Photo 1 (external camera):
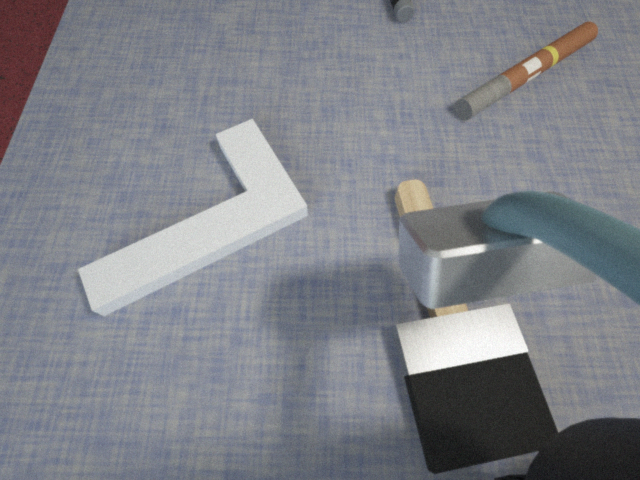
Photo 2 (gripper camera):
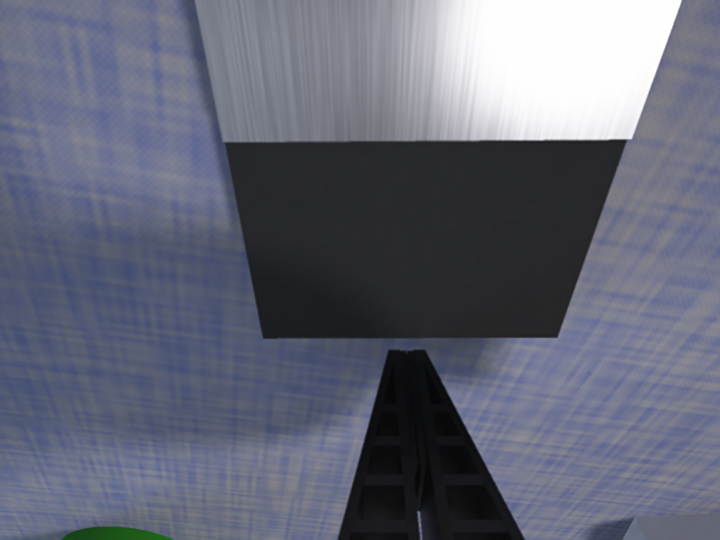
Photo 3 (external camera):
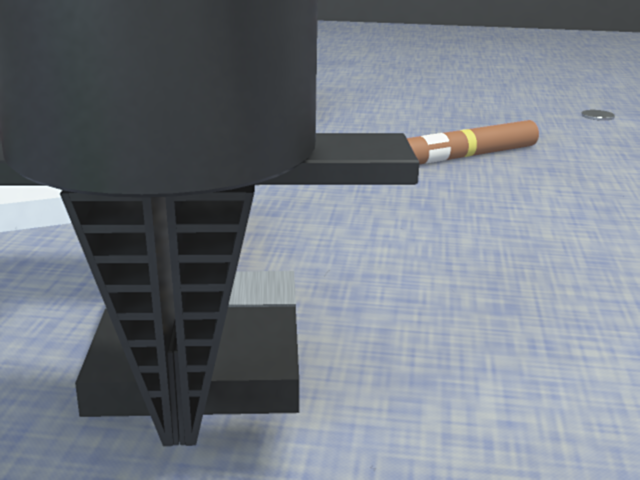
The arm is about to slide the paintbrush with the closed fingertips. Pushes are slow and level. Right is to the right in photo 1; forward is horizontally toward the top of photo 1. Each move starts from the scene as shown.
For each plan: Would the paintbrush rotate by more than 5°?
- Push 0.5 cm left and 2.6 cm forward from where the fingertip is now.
No.
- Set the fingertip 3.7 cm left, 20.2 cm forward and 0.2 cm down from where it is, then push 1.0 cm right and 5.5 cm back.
No.
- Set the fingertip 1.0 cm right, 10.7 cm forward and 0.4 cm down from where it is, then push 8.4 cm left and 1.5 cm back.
Yes.
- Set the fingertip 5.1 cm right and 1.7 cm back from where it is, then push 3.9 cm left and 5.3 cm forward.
No.
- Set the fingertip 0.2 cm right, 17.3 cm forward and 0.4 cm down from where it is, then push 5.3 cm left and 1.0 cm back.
Yes.
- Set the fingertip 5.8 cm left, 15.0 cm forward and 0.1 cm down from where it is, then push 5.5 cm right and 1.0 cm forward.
Yes.
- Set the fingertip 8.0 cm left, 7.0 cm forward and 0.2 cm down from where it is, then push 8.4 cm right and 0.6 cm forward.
No.
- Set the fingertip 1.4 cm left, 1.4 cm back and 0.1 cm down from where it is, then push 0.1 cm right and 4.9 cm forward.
No.
